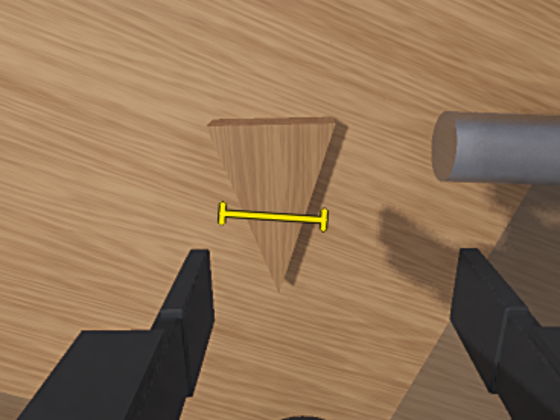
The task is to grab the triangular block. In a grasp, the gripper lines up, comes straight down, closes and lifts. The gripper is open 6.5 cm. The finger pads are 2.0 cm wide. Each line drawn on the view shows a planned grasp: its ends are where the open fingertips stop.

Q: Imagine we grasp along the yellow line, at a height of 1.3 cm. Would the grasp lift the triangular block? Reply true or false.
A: true
